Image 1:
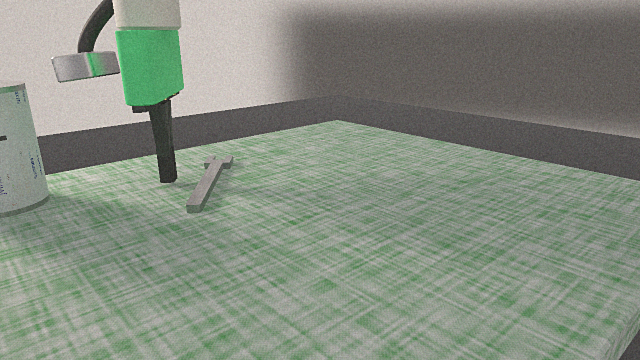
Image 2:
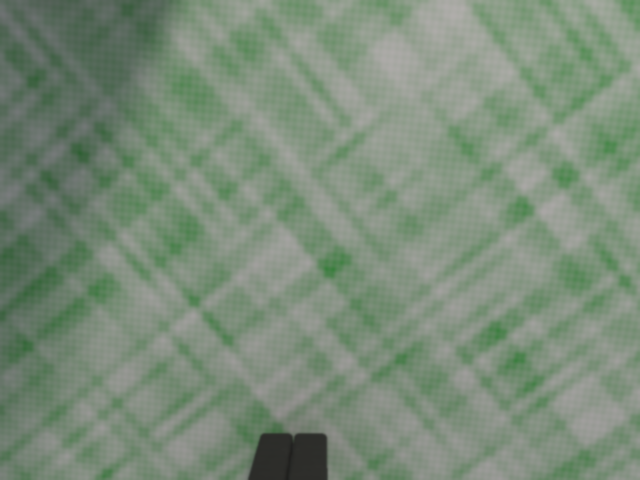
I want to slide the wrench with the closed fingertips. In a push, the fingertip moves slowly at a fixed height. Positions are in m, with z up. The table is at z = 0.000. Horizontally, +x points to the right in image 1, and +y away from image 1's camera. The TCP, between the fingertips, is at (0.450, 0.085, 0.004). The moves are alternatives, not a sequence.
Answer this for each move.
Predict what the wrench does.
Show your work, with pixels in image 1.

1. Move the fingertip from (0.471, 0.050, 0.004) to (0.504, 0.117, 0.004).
Center of mass: (210, 177)
Path: (179, 191) to (226, 170)
Looking along the push, its line passes 0.001 m right of the center of mass.
That leaves almost no lever to turn it.
Answer: It slides along with almost no turn.

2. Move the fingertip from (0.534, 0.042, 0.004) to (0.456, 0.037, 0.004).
Center of mass: (210, 177)
Path: (241, 194) to (158, 196)
Looking along the push, its line passes 0.055 m left of the center of mass.
Pushing on the left turns it clockwise.
Answer: It slides, and turns clockwise by about 30° (seen from above).

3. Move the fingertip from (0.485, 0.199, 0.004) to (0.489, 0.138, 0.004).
Center of mass: (210, 177)
Path: (224, 151) to (216, 165)
The line of the push goes through the center of mass.
That leaves almost no lever to turn it.
Answer: It slides along with almost no turn.

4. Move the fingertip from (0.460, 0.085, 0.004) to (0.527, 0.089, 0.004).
Center of mass: (210, 177)
Path: (178, 180) to (242, 178)
Looking along the push, its line passes 0.007 m right of the center of mass.
Pushing on the right turns it counterclockwise.
Answer: It slides, and turns counterclockwise by about 25° (seen from above).

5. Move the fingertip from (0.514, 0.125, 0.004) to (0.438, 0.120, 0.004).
Center of mass: (210, 177)
Path: (236, 168) to (167, 170)
Looking along the push, its line passes 0.029 m right of the center of mass.
Pushing on the right turns it counterclockwise.
Answer: It slides, and turns counterclockwise by about 40° (seen from above).

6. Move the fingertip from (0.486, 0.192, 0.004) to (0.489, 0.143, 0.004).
Center of mass: (210, 177)
Path: (224, 152) to (217, 164)
The line of the push goes through the center of mass.
That leaves almost no lever to turn it.
Answer: It slides along with almost no turn.
